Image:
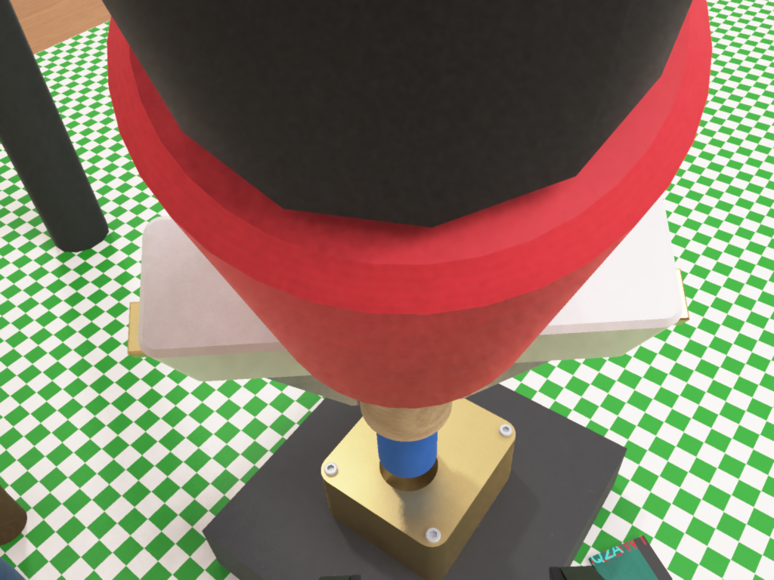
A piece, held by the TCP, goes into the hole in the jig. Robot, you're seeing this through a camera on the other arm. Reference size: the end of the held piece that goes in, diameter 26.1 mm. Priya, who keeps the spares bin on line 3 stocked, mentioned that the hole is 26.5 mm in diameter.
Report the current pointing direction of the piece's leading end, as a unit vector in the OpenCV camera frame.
[0.04, 0.70, 0.72]
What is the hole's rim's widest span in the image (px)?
59 px
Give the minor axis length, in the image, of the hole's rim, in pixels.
52 px
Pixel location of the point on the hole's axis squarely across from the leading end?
x=408, y=456
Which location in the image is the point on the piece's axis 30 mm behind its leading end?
x=406, y=414
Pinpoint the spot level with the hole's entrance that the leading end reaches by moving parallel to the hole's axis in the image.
x=408, y=460
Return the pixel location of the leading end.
x=407, y=453
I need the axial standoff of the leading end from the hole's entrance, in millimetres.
7 mm
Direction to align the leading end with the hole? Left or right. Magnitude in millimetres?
0 mm
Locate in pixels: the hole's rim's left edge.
x=379, y=465
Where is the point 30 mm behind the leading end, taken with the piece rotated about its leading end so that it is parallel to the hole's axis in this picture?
x=405, y=414
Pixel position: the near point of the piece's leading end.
x=408, y=476
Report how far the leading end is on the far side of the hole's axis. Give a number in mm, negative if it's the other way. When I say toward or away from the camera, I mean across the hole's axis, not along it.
2
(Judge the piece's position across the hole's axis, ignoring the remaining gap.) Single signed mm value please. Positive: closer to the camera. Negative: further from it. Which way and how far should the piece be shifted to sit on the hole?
2
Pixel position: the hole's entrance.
x=408, y=464
